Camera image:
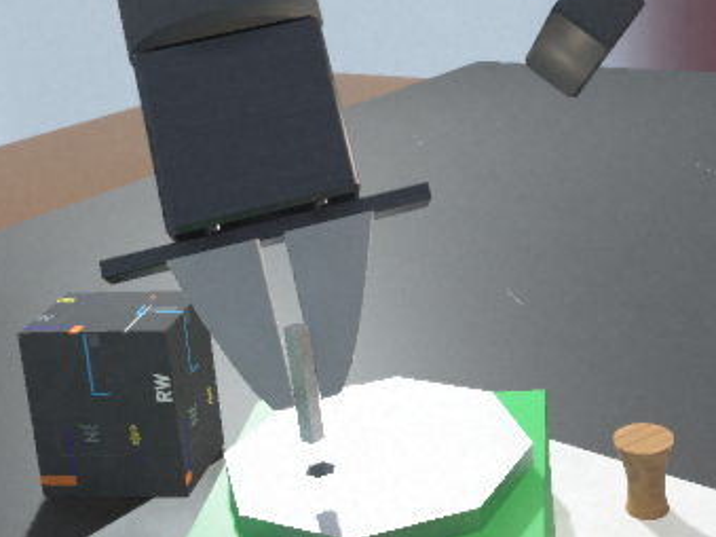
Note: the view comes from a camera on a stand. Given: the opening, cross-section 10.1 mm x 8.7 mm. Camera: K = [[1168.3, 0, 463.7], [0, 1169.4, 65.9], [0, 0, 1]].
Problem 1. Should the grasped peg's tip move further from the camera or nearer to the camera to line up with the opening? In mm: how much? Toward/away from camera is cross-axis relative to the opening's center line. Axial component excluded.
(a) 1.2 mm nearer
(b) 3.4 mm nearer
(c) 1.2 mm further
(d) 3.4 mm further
d

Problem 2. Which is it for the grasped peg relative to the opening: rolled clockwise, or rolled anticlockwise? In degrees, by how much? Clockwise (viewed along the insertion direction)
Can't tell exactly from this view: probably between 2 degrees anticlockwise and 38 degrees anticlockwise. I'd look again from closer, or from another side.

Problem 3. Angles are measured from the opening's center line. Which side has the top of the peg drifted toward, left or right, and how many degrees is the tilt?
Left, 2°

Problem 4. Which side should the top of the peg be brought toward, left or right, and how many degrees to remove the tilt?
Right, 2°

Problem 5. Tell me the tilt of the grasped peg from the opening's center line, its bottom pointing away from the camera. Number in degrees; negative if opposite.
0

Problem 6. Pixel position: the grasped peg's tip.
[312, 437]

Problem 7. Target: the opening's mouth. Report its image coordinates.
[320, 469]

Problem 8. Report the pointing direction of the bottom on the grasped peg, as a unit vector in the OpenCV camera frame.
[0.11, 0.98, 0.19]

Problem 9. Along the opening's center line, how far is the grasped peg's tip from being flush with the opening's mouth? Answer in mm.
13.2 mm

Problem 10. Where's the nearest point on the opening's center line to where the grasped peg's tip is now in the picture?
[316, 431]

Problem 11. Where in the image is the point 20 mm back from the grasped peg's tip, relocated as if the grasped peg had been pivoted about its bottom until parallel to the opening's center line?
[305, 378]

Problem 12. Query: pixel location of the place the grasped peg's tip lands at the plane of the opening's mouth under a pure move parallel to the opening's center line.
[316, 475]
